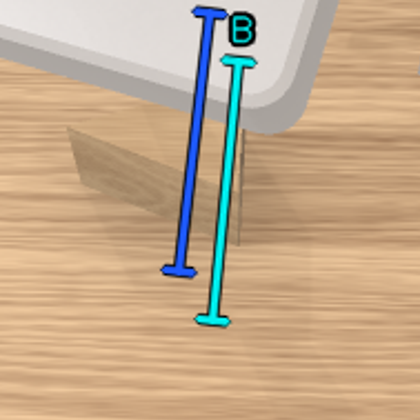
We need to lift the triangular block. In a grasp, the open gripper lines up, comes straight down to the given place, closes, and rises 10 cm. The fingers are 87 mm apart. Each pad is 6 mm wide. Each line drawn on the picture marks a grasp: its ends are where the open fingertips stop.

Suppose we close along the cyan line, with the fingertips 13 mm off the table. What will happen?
It's held firmly, and lifts cleanly.
